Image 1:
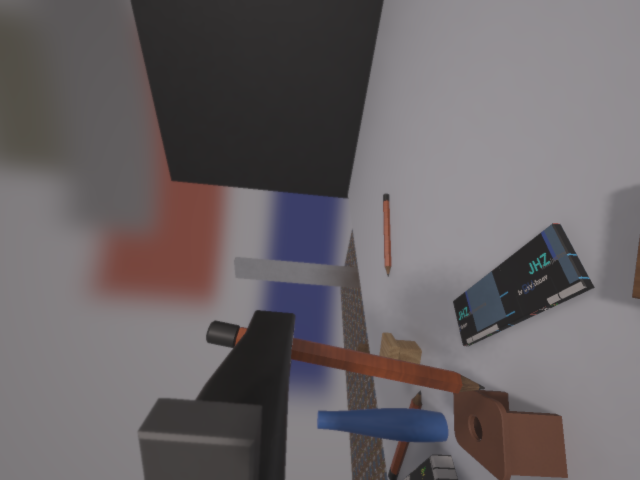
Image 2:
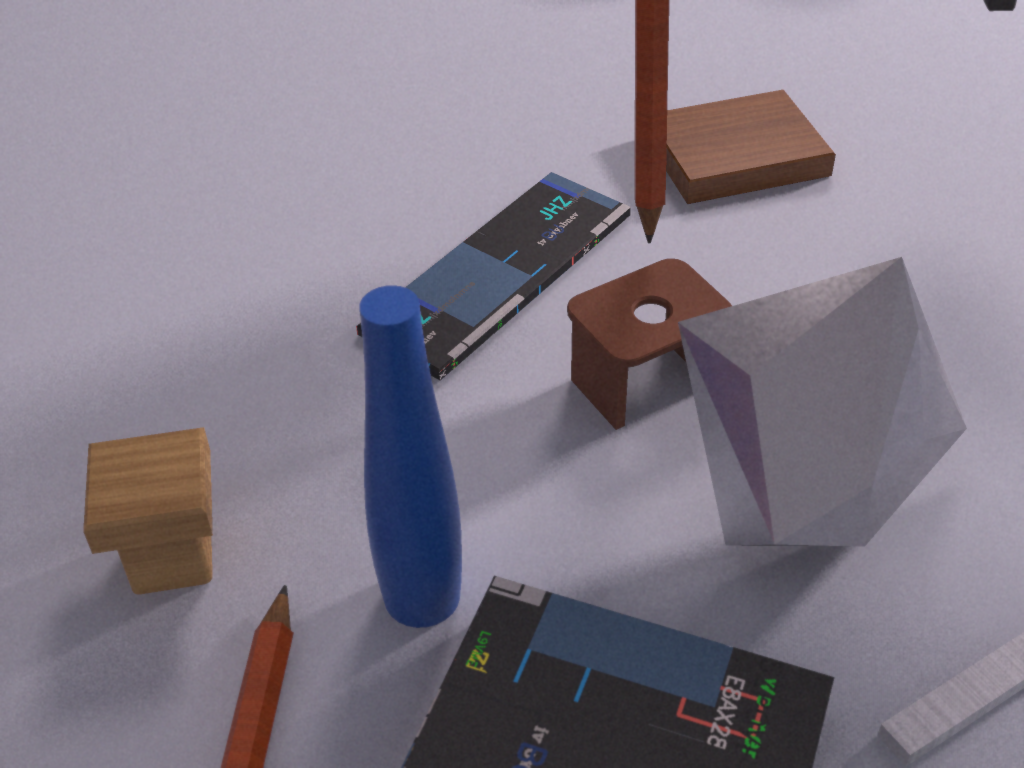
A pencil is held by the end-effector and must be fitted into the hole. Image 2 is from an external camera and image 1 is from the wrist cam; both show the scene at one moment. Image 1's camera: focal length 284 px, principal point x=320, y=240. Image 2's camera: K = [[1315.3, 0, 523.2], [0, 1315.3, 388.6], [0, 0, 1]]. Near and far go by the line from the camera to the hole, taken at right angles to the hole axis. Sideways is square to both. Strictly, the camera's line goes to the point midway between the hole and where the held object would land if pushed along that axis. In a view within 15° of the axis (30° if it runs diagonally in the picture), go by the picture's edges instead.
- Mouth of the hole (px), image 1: x=474, y=427
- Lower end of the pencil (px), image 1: x=484, y=388
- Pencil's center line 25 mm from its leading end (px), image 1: x=431, y=377
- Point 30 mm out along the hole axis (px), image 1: x=413, y=424
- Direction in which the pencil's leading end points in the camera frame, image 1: [0.97, 0.23, 0.06]
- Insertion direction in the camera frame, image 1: [0.99, 0.09, 0.05]
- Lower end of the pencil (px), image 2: x=649, y=242
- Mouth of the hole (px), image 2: x=652, y=309
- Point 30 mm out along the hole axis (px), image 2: x=658, y=221
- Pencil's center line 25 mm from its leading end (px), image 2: x=650, y=163
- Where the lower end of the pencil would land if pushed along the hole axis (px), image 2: x=648, y=251
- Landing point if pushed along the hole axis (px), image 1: x=490, y=388
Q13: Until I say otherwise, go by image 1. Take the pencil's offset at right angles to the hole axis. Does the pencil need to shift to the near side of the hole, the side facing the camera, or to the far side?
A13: far
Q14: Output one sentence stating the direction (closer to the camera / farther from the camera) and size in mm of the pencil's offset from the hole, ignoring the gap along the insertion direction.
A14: The pencil is 18.7 mm closer to the camera.
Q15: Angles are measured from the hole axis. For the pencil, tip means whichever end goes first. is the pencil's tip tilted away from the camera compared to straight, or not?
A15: yes
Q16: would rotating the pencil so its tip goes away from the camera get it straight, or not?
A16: no
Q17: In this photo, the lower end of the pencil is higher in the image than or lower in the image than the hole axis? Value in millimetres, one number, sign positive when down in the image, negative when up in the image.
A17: -16.3
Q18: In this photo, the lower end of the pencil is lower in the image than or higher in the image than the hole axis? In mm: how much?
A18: 16.3 mm higher
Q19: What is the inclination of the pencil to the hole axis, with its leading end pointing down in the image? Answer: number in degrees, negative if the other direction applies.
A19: 6.6
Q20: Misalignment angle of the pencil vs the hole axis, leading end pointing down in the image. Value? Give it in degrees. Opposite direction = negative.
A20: 6.6
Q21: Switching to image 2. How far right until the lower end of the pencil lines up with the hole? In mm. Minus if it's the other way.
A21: 2.1
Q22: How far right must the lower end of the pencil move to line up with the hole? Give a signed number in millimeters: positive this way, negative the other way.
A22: 2.1
